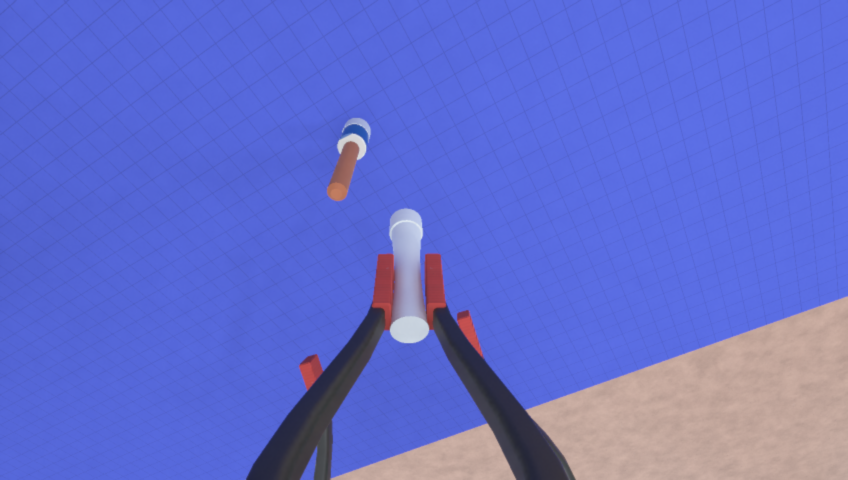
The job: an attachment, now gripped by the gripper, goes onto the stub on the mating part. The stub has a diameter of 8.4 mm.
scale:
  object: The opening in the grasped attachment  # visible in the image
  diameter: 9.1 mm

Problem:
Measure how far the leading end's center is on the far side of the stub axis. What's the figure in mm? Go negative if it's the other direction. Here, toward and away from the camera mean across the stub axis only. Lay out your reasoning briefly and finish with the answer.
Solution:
Leading end at x=405, y=221, stub at x=336, y=193
Gap along the axis ≈ 2.2 mm
Pushed straight on, it lands at x=405, y=219
Its miss has a component of 13.1 px farther from the camera
Scale that way ≈ 2.1 px/mm
Offset = 13.1 / 2.1 = 6.2 mm
=> 6.2
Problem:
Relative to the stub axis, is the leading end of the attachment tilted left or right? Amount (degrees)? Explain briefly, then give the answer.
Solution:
Leading end at x=405, y=221
50 mm back along its center line: x=408, y=304
If it were straight, that would be at x=403, y=298
The difference has a component of 6.2 px right
At about 3.03 px/mm, that's 6.2 / 3.03 = 2.0 mm
Its tail end leans asin(2.0 / 50) = 2° that way, so its leading end points left
=> Left, 2°
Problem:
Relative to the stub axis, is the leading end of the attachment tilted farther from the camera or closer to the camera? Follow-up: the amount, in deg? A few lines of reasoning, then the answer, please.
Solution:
If it were straight, the attachment would be seen about 30° from end-on
It's seen about 33° from end-on
Its tail end leans 33 - 30 = 3° farther from the camera, so its leading end points closer to the camera
=> Closer, 3°
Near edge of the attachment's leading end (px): x=408, y=208
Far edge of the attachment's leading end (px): x=402, y=234
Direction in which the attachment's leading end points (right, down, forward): [-0.05, -0.58, 0.81]
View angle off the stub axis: 28°
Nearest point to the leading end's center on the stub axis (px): x=335, y=196
